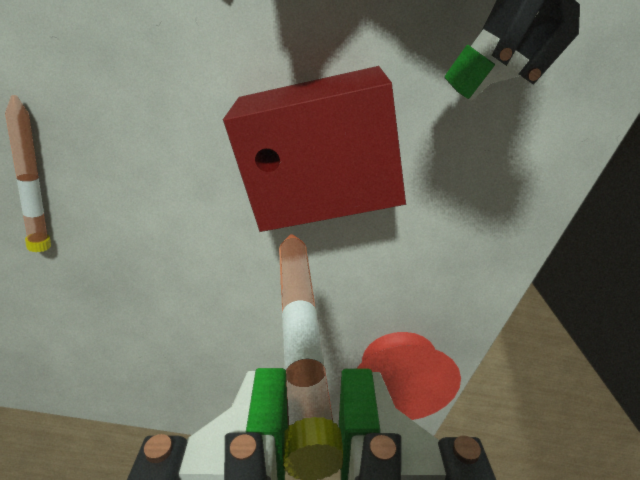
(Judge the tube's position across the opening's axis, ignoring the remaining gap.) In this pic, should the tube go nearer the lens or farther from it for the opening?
Nearer

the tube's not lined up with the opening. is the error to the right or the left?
to the right

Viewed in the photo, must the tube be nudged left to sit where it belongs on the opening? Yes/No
Yes

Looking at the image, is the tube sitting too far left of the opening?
No

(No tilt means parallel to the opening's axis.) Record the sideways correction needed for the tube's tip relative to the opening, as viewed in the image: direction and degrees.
Right, 6°

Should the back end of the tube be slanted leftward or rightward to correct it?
It should be slanted leftward.
